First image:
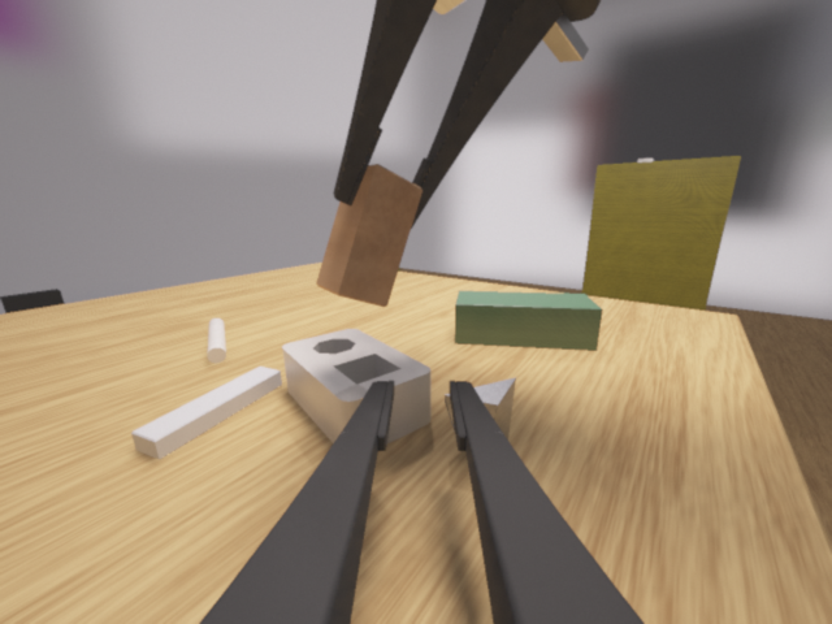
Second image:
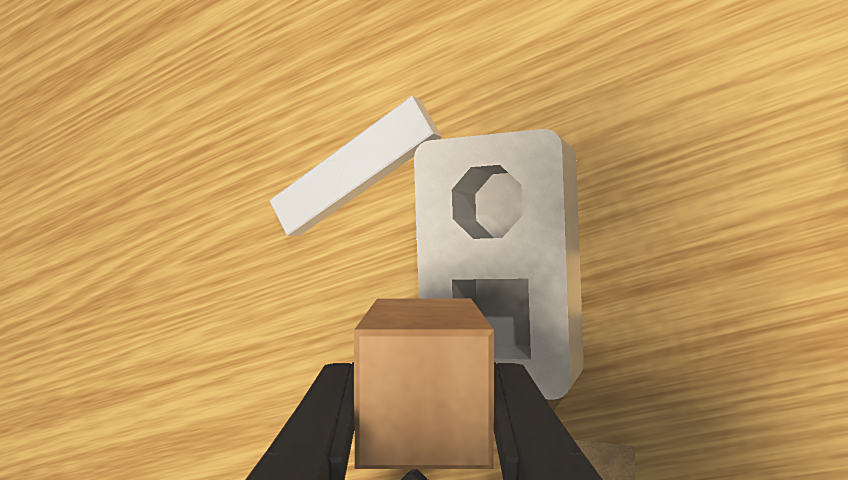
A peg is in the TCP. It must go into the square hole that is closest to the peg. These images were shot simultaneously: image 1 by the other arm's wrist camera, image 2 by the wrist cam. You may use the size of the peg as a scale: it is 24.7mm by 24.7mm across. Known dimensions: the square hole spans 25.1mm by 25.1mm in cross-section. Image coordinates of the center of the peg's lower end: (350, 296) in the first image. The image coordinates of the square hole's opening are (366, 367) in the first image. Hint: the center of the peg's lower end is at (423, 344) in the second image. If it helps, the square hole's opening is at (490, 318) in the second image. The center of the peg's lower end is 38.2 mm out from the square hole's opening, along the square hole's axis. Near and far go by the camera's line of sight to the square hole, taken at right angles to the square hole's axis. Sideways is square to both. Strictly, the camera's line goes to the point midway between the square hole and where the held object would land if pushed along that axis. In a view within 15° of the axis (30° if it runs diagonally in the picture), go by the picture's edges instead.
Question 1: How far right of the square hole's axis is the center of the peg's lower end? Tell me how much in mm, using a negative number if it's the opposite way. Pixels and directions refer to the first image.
-5.4
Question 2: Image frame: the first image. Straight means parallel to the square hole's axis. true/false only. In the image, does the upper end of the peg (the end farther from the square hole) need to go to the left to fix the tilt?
true
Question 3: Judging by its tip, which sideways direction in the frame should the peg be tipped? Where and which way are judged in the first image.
Right
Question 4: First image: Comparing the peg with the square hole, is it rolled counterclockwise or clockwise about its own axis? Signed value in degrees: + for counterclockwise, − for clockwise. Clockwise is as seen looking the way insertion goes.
-2
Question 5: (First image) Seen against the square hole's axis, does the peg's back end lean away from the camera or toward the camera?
Away
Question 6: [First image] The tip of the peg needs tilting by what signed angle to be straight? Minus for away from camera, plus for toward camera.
-10°
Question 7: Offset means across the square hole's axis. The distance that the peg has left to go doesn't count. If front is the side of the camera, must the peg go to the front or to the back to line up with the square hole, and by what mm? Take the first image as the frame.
To the back, 5.4 mm.
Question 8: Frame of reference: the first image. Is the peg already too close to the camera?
Yes
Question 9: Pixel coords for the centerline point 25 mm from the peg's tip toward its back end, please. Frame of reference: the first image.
(366, 243)
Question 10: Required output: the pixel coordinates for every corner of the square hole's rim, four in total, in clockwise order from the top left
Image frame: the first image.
(332, 366), (375, 353), (401, 368), (356, 384)
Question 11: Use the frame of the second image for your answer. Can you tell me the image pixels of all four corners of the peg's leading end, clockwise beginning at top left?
(381, 302), (466, 302), (466, 387), (381, 387)
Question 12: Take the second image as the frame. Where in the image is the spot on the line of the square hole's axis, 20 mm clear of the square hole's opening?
(471, 327)
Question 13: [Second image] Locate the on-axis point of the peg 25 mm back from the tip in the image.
(423, 364)
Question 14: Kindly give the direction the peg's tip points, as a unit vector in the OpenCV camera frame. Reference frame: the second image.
[0.00, -0.01, 1.00]
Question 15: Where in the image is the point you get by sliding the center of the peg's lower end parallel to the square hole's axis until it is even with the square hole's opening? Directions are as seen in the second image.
(468, 325)
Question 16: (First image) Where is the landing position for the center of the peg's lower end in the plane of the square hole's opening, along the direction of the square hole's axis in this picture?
(356, 373)
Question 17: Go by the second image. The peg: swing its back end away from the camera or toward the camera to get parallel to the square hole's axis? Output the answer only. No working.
Away
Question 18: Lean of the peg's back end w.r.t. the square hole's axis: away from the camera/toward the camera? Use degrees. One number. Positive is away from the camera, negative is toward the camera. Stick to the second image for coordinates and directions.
-20
